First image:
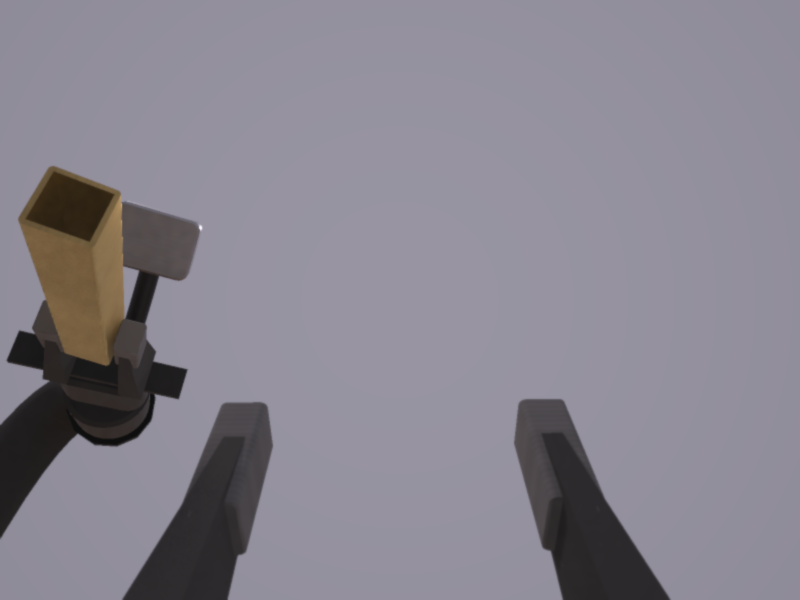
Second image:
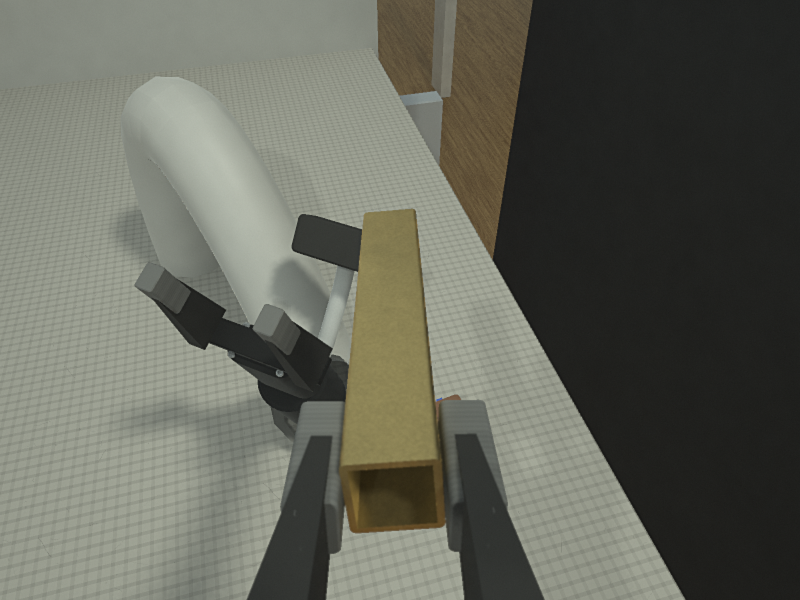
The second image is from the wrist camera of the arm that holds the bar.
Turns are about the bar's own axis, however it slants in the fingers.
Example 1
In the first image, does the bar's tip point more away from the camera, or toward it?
toward
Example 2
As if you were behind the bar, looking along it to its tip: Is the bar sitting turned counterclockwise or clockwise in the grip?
counterclockwise
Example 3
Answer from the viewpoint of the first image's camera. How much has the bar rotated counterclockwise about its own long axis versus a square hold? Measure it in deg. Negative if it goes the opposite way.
-4.5
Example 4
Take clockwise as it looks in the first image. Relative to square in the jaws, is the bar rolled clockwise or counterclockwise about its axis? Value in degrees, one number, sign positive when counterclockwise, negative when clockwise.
-4.5
